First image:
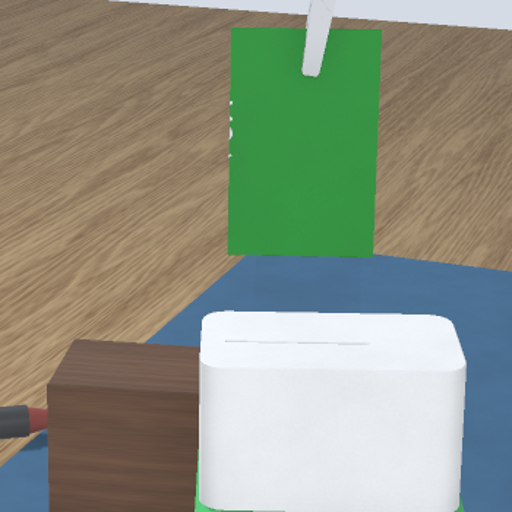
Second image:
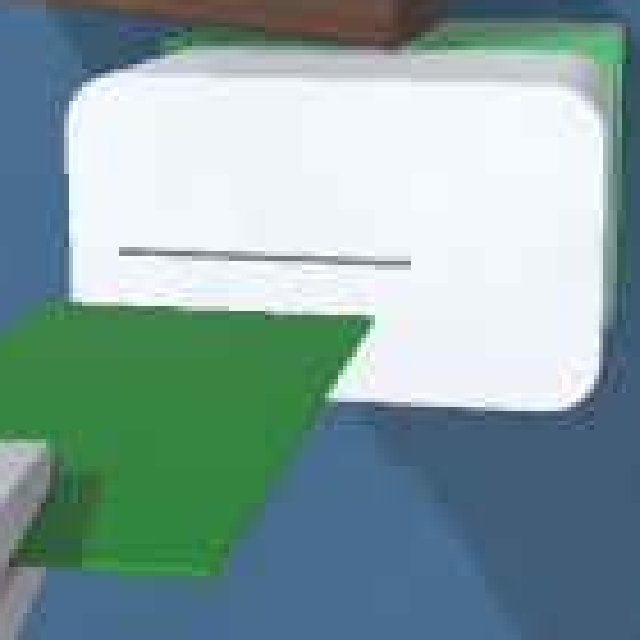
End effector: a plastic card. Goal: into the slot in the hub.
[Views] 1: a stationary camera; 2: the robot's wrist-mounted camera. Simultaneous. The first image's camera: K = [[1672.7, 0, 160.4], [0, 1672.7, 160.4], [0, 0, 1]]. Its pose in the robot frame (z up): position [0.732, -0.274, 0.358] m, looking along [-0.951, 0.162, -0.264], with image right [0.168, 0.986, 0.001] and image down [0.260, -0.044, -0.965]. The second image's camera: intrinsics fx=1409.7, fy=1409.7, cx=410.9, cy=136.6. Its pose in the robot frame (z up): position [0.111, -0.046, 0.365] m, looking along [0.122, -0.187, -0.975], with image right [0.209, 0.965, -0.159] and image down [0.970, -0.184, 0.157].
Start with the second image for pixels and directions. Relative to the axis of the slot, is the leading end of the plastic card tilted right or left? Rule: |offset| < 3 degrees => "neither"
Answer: neither

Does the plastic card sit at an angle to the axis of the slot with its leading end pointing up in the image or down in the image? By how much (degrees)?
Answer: 0 degrees

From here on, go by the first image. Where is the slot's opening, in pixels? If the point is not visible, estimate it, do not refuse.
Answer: [298, 342]

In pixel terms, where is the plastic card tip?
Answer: [300, 256]

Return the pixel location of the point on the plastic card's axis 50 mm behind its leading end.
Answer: [303, 125]

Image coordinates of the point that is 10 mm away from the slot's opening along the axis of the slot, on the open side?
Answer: [298, 317]

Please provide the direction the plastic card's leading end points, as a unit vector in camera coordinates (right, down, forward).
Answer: [0.00, 0.96, 0.26]

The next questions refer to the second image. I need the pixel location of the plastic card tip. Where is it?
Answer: [205, 311]

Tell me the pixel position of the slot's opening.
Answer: [262, 258]

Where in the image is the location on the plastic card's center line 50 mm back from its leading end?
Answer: [83, 424]

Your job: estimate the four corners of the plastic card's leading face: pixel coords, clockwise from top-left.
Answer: [50, 300], [365, 316], [365, 321], [50, 306]

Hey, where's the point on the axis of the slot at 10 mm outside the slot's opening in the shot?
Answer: [247, 272]

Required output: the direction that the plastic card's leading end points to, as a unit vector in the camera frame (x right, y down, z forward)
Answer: [0.16, -0.16, 0.98]

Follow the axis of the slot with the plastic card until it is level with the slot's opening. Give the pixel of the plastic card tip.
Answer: [262, 258]

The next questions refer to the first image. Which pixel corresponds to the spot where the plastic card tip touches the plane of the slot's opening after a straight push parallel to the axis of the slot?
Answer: [298, 342]

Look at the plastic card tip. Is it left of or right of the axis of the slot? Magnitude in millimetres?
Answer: 0.0 mm

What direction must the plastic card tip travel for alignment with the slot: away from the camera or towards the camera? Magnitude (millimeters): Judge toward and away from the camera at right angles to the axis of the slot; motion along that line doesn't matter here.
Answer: 0.0 mm
